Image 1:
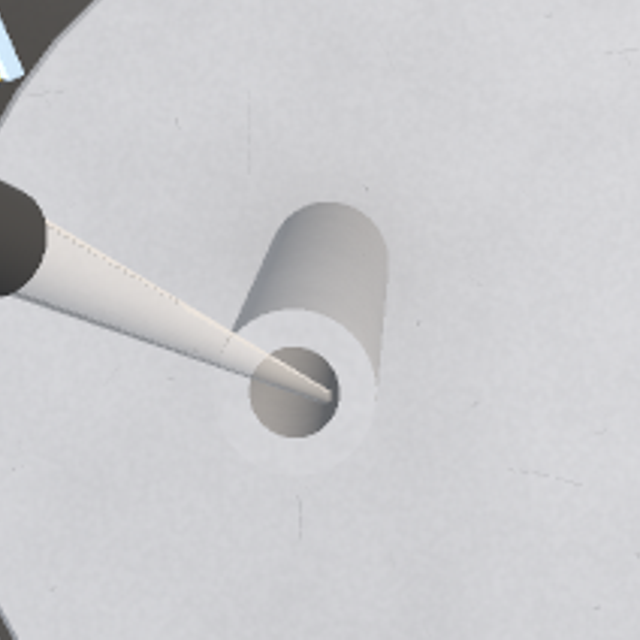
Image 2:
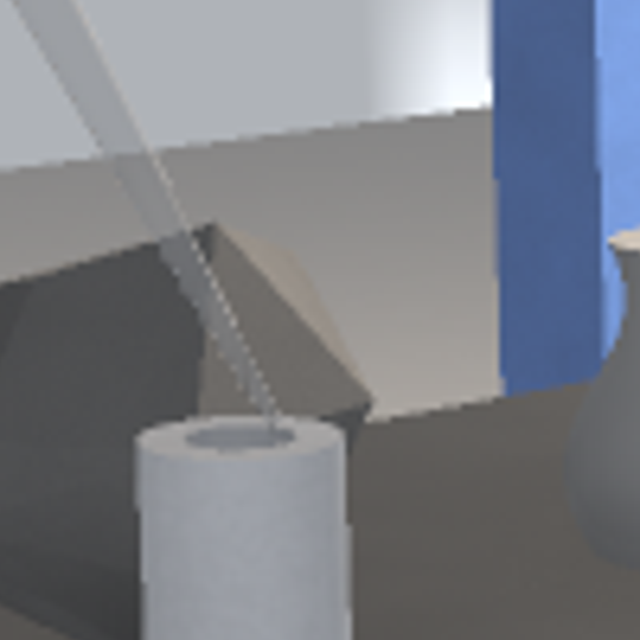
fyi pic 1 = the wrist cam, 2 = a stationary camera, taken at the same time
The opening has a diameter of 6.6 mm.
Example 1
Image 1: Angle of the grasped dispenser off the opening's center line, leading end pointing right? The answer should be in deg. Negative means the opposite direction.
21.0

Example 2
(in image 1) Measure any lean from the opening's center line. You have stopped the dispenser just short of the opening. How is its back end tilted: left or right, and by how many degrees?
Left, 21.0°

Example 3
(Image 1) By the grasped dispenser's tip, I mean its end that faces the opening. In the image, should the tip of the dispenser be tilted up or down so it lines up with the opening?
up

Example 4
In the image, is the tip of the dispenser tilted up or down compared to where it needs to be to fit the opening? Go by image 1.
down
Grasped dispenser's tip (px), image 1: (324, 396)
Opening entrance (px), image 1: (294, 392)
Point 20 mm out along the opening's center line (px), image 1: (281, 439)
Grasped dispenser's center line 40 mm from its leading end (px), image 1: (75, 279)
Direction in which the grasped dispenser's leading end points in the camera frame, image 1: [0.43, 0.36, 0.83]
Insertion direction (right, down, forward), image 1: [0.08, 0.06, 0.99]
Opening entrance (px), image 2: (239, 437)
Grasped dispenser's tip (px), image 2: (276, 427)
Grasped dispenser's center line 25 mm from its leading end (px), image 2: (73, 53)
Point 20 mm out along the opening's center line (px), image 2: (225, 97)
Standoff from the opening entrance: 0 mm
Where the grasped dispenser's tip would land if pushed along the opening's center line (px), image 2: (277, 434)
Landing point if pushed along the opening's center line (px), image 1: (324, 395)

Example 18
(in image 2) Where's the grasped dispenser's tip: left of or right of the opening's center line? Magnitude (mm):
Right, 2 mm

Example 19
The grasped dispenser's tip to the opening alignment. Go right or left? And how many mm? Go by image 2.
Left, 2 mm
